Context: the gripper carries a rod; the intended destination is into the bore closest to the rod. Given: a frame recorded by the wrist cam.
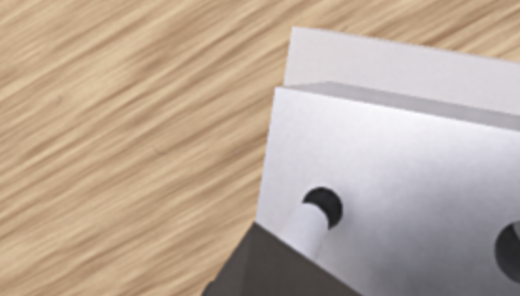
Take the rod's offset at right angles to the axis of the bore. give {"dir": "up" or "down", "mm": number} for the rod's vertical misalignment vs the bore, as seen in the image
{"dir": "down", "mm": 0.9}
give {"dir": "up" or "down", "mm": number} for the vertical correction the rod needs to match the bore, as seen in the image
{"dir": "up", "mm": 0.9}
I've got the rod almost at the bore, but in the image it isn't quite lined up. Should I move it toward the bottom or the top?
top
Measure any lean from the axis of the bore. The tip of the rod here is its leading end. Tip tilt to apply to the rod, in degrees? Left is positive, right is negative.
-4°
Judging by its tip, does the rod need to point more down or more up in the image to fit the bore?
down
